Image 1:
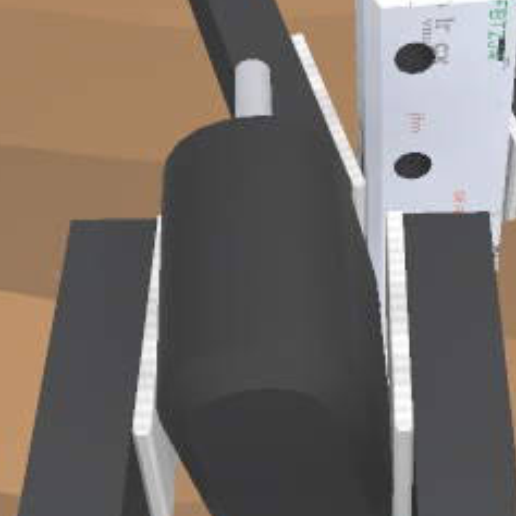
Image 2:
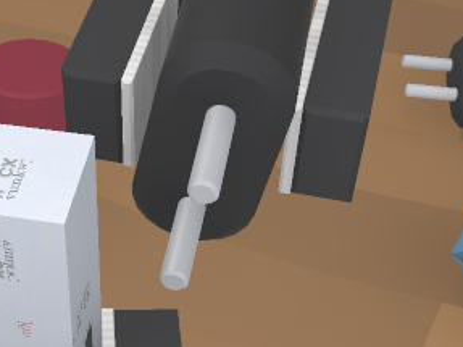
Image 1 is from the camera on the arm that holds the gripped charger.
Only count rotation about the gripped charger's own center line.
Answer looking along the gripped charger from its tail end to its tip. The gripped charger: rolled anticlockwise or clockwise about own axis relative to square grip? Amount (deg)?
11° anticlockwise
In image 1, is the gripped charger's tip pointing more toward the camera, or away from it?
away
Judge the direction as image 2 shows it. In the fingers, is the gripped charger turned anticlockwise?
no
